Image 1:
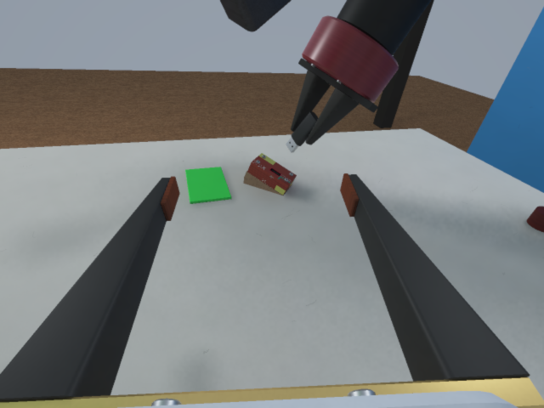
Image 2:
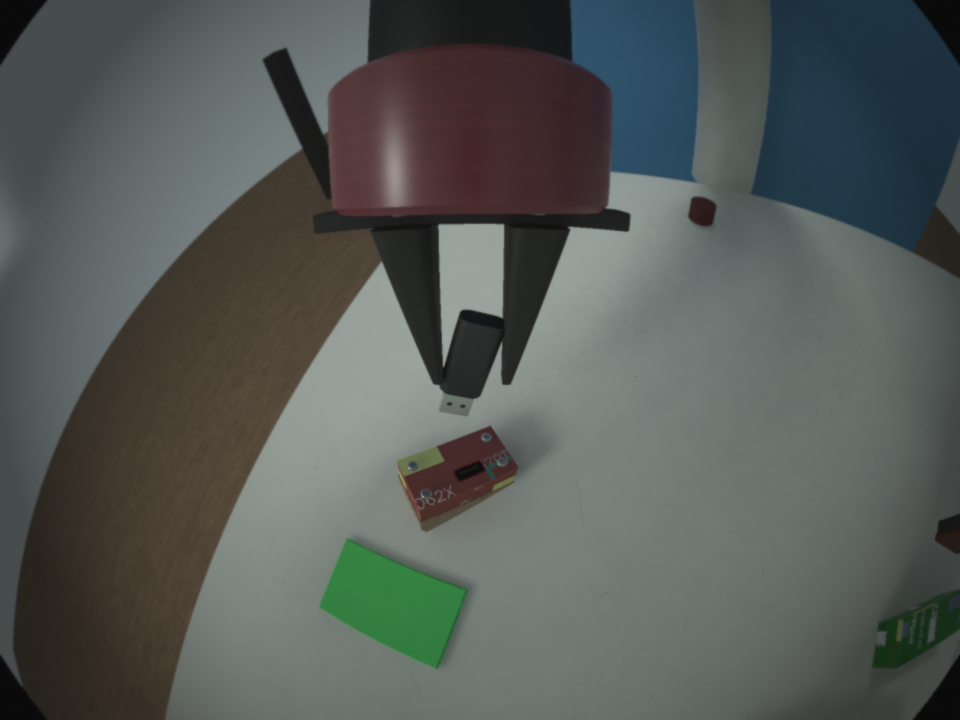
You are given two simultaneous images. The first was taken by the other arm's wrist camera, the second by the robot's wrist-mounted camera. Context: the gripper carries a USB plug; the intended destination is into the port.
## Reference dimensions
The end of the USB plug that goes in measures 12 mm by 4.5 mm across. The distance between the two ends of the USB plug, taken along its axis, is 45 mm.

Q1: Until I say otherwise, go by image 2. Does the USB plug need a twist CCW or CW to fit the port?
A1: It needs a 28° twist CCW.
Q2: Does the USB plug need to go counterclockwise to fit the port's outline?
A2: Yes
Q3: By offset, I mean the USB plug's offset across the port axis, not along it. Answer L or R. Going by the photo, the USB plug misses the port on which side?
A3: L
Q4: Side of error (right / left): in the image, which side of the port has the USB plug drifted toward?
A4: Left
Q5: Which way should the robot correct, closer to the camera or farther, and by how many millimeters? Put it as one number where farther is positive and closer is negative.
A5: -13 mm
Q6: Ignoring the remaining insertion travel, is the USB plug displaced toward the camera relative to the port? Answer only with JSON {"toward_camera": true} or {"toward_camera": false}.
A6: {"toward_camera": false}
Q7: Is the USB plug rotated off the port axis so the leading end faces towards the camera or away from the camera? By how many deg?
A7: Towards, 6 degrees
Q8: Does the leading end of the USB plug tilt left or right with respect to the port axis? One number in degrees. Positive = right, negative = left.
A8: -9
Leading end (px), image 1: (289, 148)
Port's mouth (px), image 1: (275, 172)
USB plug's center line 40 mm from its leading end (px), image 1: (312, 120)
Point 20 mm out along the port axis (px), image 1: (282, 157)
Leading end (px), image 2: (453, 410)
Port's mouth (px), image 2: (469, 470)
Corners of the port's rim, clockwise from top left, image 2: (453, 471), (479, 460), (485, 470), (459, 481)
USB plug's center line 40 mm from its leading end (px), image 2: (479, 330)
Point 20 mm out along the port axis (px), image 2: (473, 447)
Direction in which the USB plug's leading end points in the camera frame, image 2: [-0.27, 0.75, 0.60]
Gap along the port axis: 25 mm
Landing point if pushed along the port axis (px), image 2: (451, 442)
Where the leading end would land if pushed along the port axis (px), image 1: (280, 165)
